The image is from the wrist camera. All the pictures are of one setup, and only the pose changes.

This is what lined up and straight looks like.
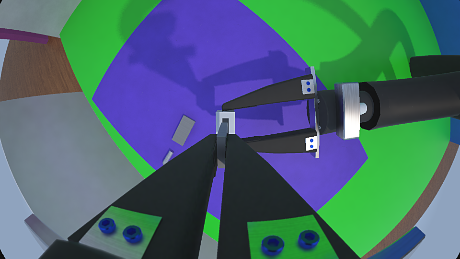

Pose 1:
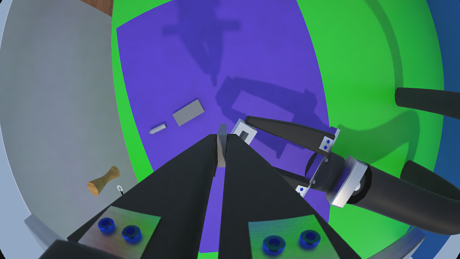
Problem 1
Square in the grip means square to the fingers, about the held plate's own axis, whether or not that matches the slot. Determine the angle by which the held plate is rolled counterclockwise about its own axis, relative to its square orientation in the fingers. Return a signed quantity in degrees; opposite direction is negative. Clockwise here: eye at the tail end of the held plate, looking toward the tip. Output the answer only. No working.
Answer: 0
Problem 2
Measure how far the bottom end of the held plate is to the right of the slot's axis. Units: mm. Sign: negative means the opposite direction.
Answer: -16.1
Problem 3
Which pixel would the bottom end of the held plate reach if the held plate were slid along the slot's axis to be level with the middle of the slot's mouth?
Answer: (224, 132)
